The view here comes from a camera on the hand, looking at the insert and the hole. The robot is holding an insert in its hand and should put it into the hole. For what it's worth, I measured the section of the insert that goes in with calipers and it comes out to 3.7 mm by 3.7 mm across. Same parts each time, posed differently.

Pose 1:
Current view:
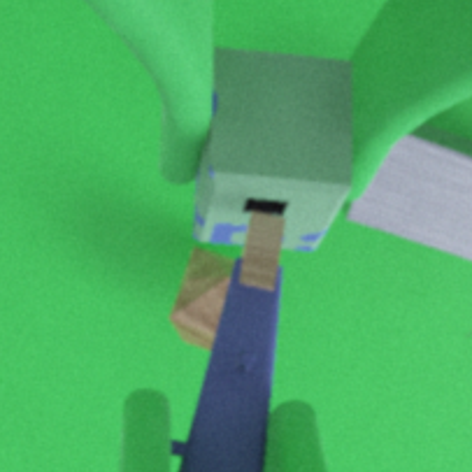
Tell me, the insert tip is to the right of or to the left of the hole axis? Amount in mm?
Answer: right, 0.2 mm

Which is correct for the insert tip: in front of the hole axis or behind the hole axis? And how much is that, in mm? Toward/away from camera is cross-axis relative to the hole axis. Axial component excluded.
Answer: in front, 1.0 mm

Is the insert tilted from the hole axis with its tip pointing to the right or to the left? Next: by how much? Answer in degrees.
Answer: right, 7.3 deg

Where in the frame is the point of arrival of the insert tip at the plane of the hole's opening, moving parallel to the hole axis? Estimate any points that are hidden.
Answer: (267, 203)

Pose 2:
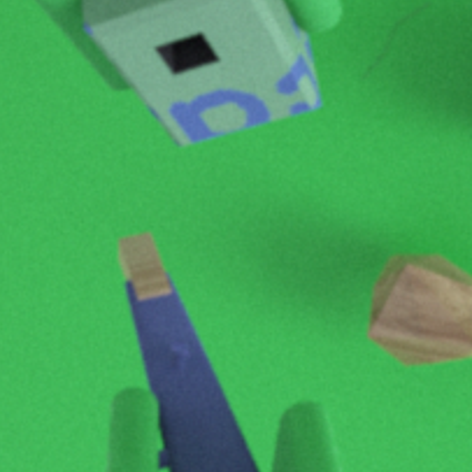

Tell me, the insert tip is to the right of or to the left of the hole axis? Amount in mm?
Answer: left, 7.2 mm

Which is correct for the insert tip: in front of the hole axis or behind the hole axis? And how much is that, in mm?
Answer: behind, 32.7 mm

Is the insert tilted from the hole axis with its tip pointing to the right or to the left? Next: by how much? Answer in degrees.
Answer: left, 12.8 deg

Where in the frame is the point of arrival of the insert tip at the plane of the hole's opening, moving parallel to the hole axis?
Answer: (133, 239)

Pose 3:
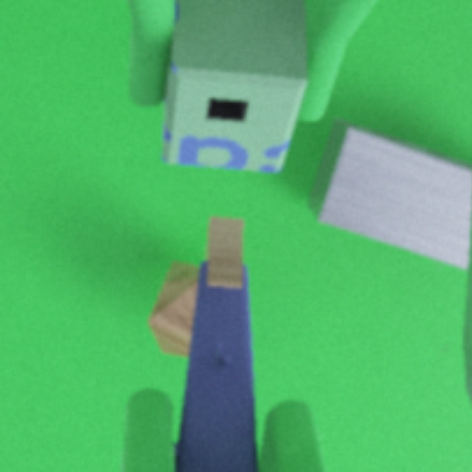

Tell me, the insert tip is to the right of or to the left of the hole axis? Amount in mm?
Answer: 0.0 mm

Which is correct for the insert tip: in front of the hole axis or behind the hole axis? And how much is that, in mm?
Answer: 0.0 mm

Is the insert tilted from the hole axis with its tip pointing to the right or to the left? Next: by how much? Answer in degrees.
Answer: 0.0 deg

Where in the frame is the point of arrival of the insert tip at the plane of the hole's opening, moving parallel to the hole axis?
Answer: (227, 110)

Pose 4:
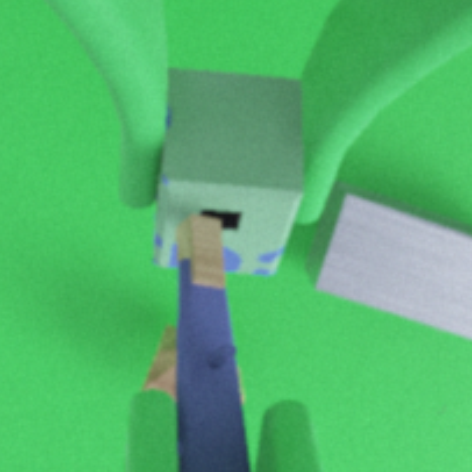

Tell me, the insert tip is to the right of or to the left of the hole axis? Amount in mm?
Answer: left, 2.5 mm

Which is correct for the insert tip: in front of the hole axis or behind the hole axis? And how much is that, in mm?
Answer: in front, 1.7 mm

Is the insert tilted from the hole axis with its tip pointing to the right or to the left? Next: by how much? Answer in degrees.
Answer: left, 5.4 deg

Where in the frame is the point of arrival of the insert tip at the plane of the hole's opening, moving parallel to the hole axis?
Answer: (198, 211)

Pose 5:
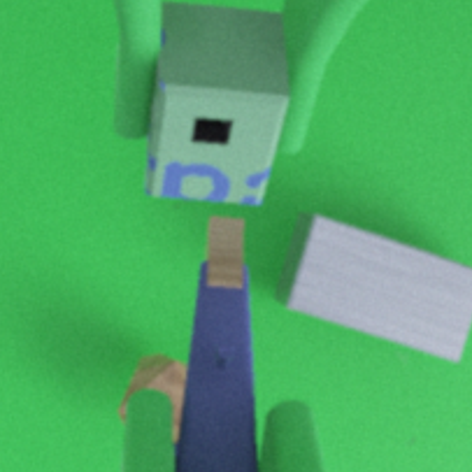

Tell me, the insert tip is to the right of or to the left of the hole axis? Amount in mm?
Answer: right, 1.3 mm

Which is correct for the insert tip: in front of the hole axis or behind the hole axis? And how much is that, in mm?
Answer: in front, 2.6 mm

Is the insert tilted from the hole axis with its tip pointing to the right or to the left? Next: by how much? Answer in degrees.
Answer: right, 2.2 deg

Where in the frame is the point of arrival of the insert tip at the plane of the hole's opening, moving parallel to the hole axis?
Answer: (222, 116)

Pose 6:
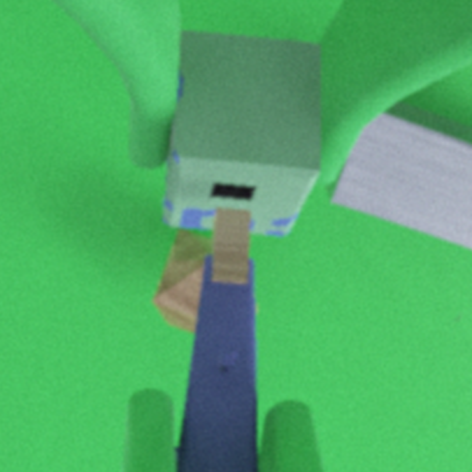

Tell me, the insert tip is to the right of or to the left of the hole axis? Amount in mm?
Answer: 0.0 mm

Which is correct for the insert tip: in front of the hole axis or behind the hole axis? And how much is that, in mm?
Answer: 0.0 mm

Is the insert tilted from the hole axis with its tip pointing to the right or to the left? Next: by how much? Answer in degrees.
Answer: right, 0.1 deg

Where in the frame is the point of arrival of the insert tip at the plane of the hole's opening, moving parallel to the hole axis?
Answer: (232, 191)

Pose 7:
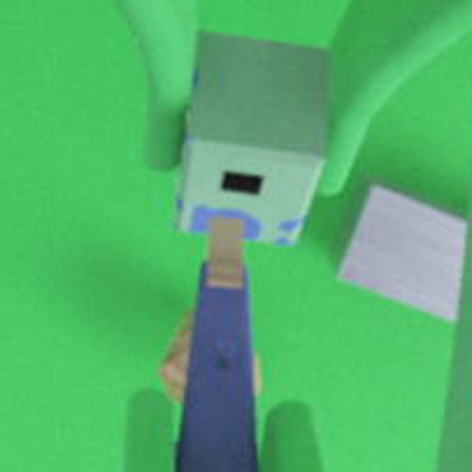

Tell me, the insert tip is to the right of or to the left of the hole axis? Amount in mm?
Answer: left, 1.5 mm

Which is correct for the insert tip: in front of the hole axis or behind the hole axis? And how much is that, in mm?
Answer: behind, 0.3 mm

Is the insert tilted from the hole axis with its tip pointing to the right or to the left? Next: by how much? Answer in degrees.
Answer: left, 3.2 deg

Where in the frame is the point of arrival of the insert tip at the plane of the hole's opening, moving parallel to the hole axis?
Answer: (228, 183)

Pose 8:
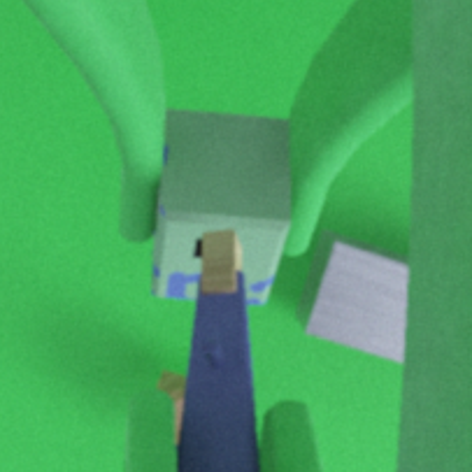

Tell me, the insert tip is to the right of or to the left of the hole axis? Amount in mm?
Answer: right, 1.0 mm

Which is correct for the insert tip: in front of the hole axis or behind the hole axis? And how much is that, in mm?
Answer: in front, 7.7 mm

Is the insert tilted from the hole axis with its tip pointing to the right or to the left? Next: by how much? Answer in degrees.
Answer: left, 0.4 deg

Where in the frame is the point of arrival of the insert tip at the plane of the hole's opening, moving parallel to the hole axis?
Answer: (222, 216)
